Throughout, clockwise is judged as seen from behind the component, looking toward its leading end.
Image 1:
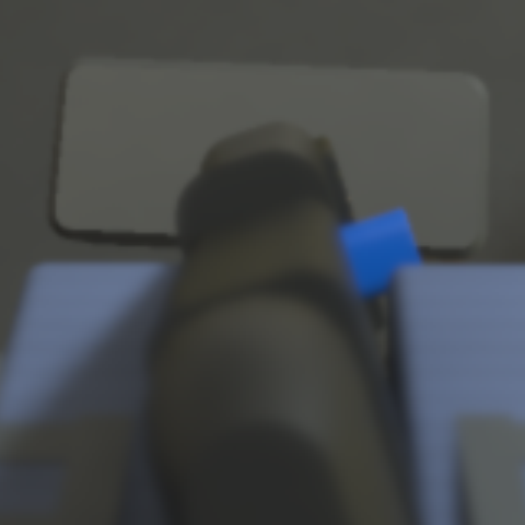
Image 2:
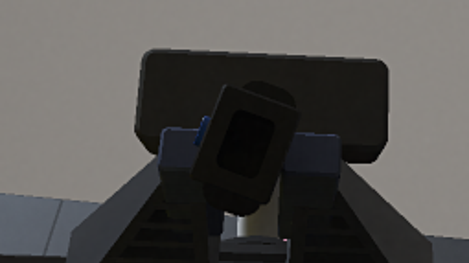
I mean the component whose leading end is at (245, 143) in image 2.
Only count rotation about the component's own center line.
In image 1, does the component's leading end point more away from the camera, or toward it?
away
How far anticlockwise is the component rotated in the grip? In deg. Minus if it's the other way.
17.8
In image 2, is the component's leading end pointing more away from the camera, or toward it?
toward
